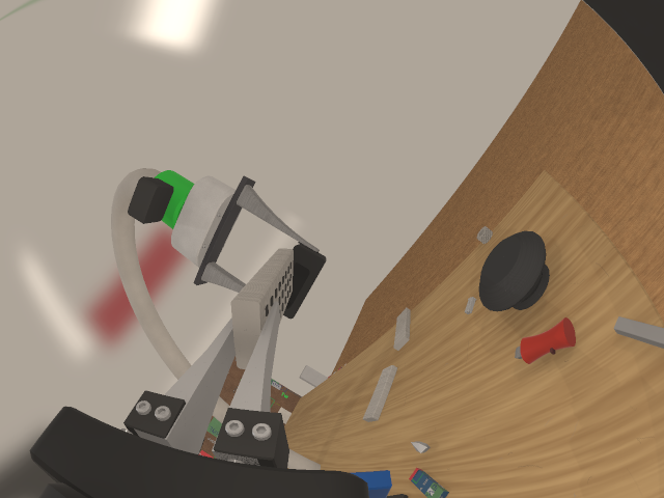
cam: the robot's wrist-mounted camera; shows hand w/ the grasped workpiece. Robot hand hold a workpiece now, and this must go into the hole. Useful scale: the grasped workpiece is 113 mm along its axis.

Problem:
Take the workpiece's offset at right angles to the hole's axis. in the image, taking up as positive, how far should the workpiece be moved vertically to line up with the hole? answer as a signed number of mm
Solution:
-14.9 mm
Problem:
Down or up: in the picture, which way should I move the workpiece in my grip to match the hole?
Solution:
down
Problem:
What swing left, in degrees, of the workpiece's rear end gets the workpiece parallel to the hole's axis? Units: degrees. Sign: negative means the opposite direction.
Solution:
+3.5
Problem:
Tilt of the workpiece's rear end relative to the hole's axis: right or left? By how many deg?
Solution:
right, 3.5 degrees
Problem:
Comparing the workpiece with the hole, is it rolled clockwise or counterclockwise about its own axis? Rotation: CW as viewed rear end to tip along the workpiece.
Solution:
counterclockwise
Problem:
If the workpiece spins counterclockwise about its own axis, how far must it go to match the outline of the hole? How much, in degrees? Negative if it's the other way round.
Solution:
-25.5
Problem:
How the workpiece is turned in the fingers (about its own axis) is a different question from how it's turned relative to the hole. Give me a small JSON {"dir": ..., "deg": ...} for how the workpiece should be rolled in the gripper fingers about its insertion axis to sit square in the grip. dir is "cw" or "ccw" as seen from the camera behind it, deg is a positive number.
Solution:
{"dir": "ccw", "deg": 3.9}
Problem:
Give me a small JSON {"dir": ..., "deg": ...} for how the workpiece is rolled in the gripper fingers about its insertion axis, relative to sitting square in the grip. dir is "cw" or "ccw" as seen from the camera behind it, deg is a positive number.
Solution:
{"dir": "cw", "deg": 3.9}
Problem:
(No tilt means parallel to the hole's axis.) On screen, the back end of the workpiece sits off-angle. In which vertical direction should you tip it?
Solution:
Up
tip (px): [285, 270]
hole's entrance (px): [291, 286]
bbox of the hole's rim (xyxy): [272, 260, 311, 310]
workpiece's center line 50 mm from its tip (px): [273, 291]
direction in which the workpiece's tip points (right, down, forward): [0.00, -0.23, 0.97]
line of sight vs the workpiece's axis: 19.1 degrees
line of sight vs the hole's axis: 17.4 degrees
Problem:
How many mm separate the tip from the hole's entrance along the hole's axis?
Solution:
Hard to tell from this far: probably 2 to 27 mm. A closer look would settle it.
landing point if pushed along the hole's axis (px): [286, 269]
